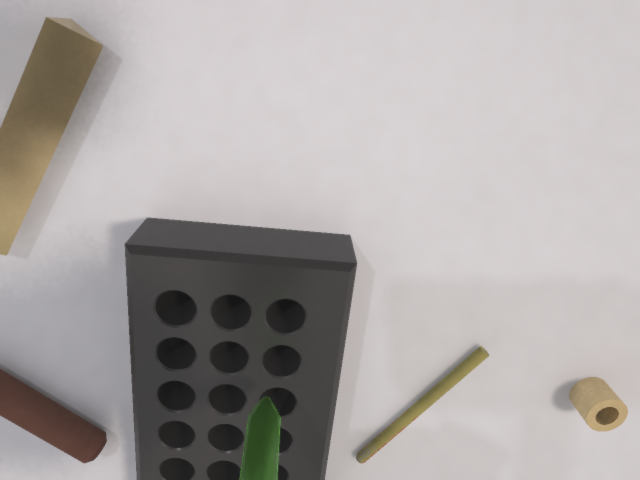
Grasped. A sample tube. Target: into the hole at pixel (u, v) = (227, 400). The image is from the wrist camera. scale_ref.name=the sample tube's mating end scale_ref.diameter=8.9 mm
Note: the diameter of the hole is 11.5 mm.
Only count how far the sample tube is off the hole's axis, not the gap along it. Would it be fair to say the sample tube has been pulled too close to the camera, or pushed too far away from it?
pulled
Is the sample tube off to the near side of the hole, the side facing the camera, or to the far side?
near
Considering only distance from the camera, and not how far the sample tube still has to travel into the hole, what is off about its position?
It is too close to the camera
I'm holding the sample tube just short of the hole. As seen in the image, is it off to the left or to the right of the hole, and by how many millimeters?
To the right, 11.5 mm
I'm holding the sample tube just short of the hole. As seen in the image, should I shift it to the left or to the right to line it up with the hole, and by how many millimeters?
To the left, 11.5 mm
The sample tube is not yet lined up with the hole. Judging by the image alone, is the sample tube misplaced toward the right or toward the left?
Toward the right
